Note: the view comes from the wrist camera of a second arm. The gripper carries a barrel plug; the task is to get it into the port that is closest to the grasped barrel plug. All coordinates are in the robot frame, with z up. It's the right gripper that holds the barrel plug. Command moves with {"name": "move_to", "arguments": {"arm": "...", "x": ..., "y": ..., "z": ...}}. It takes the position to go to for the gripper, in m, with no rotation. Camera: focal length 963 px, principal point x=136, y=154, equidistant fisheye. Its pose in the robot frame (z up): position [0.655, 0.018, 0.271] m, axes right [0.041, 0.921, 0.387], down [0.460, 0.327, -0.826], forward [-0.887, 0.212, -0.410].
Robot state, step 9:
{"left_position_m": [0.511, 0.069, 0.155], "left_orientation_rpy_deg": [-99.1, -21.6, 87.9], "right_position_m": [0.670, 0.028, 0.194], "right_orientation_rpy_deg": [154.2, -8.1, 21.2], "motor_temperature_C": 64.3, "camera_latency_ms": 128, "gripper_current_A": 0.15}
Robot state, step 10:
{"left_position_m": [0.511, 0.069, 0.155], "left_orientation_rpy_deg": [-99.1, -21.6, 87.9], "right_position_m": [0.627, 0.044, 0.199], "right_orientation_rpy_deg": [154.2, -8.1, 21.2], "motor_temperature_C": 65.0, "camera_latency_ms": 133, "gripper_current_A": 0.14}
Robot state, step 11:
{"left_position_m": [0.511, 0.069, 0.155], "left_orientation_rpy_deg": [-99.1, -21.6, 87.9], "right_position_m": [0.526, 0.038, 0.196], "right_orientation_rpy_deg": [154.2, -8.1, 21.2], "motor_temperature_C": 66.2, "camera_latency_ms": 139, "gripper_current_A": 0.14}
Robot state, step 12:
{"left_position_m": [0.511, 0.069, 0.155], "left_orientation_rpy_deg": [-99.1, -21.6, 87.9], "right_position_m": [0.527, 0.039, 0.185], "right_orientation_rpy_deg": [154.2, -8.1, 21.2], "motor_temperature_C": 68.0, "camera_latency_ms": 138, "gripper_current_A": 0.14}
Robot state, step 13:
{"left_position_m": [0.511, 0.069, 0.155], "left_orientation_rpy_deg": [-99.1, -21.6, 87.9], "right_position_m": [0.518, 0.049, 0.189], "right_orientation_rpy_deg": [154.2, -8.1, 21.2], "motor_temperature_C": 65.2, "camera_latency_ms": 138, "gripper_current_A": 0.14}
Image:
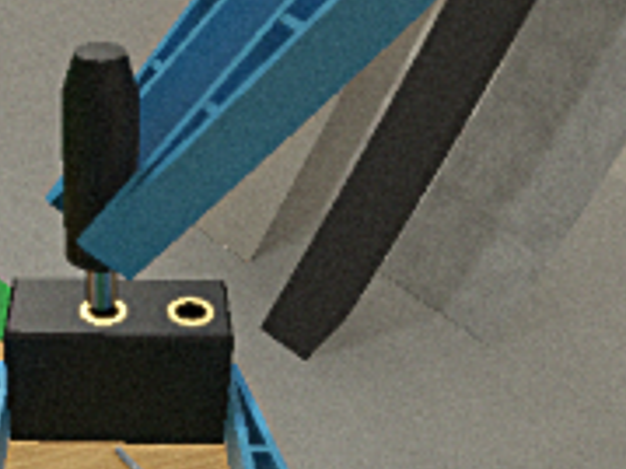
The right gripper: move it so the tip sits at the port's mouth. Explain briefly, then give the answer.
Now at [0.518, 0.049, 0.189]
Move by [-0.004, 0.002, -0.004]
x: 0.518 - 0.004 = 0.514
y: 0.049 + 0.002 = 0.051
z: 0.189 - 0.004 = 0.185
=> {"name": "move_to", "arguments": {"arm": "right", "x": 0.514, "y": 0.051, "z": 0.185}}
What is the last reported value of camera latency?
138 ms
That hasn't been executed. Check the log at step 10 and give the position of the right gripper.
[0.627, 0.044, 0.199]
